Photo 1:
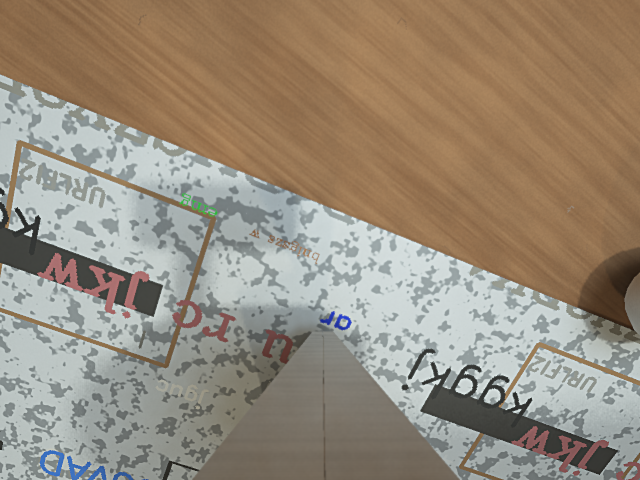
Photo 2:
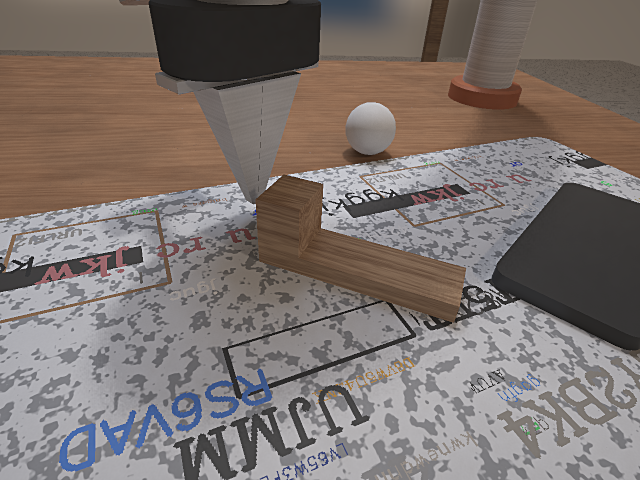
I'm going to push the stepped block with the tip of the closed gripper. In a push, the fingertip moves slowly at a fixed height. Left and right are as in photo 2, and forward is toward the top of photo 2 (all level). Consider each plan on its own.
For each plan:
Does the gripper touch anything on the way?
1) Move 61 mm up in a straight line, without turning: No
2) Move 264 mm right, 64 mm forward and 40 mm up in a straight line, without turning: No
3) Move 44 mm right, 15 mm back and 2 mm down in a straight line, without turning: Yes
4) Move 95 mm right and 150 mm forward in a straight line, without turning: Yes
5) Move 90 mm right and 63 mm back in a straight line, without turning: Yes
